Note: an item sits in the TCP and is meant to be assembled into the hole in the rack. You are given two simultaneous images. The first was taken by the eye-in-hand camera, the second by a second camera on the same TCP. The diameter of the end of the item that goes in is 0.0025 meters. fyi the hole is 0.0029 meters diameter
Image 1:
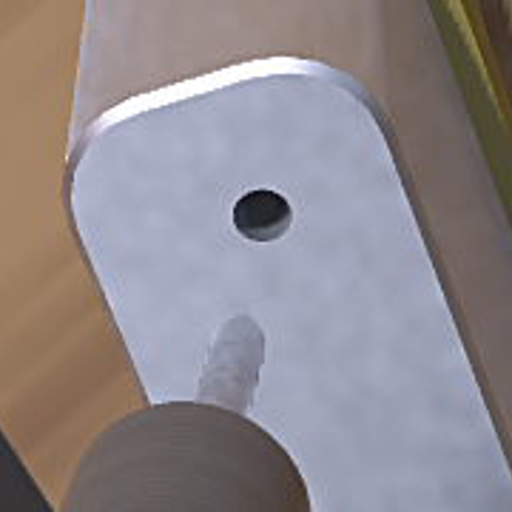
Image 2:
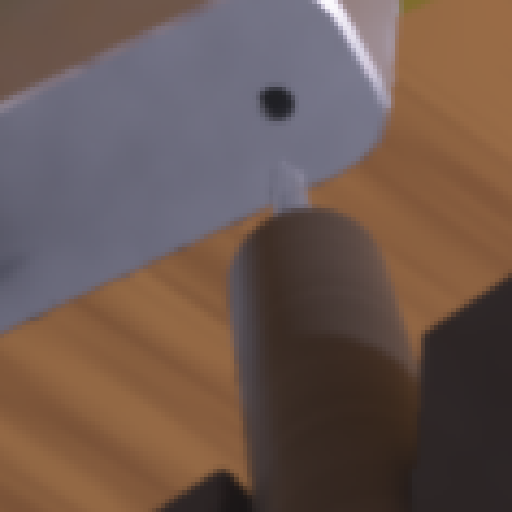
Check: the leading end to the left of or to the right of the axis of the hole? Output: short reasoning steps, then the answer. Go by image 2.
Leading end at [282, 165], hole at [275, 104]
Gap along the axis ≈ 12.4 mm
Pushed straight in, it lands at [296, 94]
Its miss has a component of 17.8 px to the right
Scale that way ≈ 13.09 px/mm
Offset = 17.8 / 13.09 = 1.4 mm
=> right
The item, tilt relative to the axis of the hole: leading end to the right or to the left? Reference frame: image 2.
left
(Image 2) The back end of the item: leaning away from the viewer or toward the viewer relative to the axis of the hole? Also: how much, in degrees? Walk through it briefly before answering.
Leading end at [282, 165]
30 mm back along its center line: [318, 333]
If it were straight, that would be at [237, 392]
The difference has a component of 68.4 px toward the viewer
At about 15.76 px/mm, that's 68.4 / 15.76 = 4.3 mm
Its back end leans asin(4.3 / 30) = 8° that way, so its leading end points away from the viewer
=> toward, 8°
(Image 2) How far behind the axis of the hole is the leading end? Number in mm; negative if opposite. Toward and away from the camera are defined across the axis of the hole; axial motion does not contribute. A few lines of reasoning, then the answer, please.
Image 2: leading end at [282, 165], hole at [275, 104]
Image 1: leading end at [247, 315], hole at [262, 215]
Let g be the gap along the axis, d the offset away from image 2's camera, and s the offset to the right in image 2
s ≈ 1.4 mm
In image 2 it looks 4.1 mm out along the axis: 0.41 g + 0.91 d - 0.01 s = 4.1
In image 1 it looks -0.6 mm across the axis (right is positive): 0.95 d + 0.33 s = -0.6
Solving: g = 12.5 mm, d = -1.1 mm
=> -1.1
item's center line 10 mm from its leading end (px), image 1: [223, 397]
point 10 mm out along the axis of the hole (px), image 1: [260, 319]
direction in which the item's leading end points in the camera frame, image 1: [0.13, -0.19, 0.97]
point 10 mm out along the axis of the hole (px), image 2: [263, 161]
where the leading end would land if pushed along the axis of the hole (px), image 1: [250, 186]
